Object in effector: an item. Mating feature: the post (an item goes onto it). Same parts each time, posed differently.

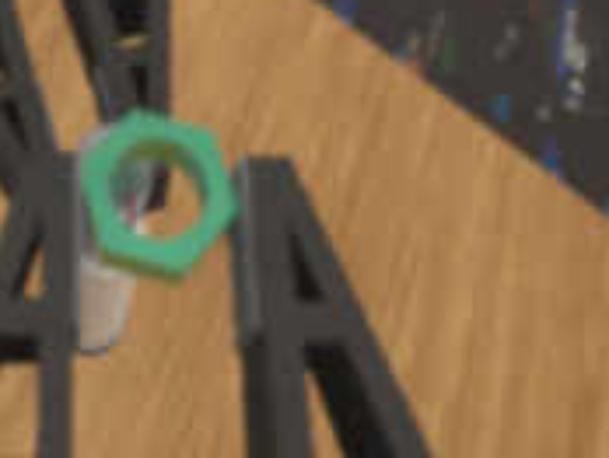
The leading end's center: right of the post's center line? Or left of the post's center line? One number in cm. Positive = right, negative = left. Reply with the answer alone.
0.47

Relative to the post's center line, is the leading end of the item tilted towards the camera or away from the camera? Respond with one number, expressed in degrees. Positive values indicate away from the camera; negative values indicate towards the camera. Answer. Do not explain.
2

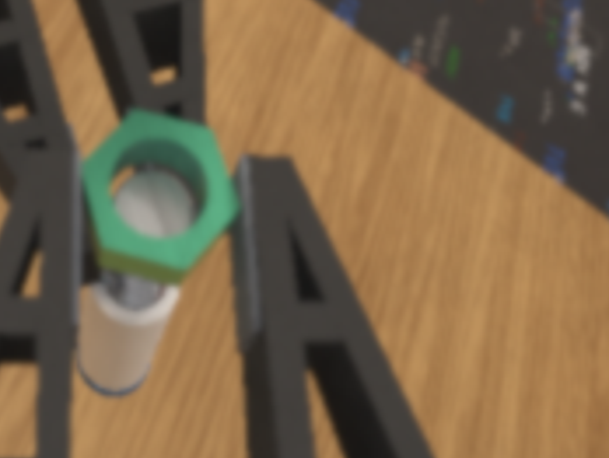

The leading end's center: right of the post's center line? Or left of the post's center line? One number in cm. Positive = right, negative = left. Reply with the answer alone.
0.00

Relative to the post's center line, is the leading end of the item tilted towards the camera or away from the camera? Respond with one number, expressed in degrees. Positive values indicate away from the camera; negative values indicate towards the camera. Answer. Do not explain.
0

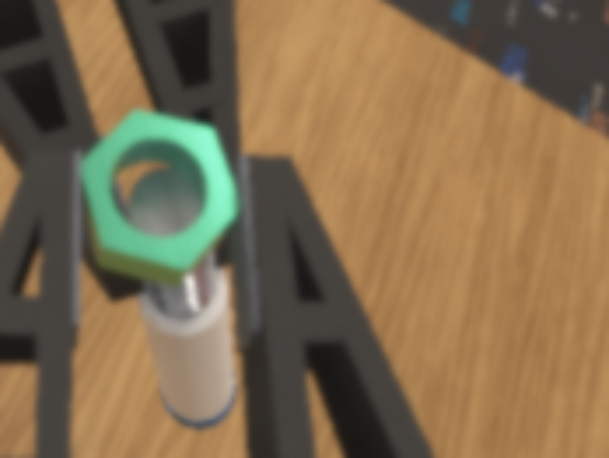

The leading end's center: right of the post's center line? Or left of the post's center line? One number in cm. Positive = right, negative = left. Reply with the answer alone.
-0.14

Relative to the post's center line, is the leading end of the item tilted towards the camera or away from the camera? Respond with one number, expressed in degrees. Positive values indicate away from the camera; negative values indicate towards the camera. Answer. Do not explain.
5

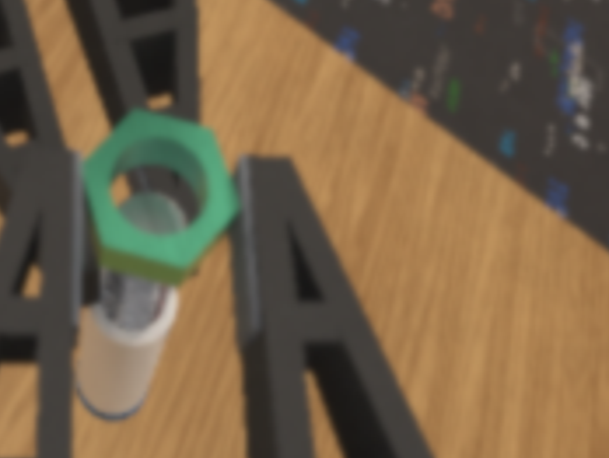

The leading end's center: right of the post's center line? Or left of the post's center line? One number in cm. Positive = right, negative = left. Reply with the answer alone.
0.00

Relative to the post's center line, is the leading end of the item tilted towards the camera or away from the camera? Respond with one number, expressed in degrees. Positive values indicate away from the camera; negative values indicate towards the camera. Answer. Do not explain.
0
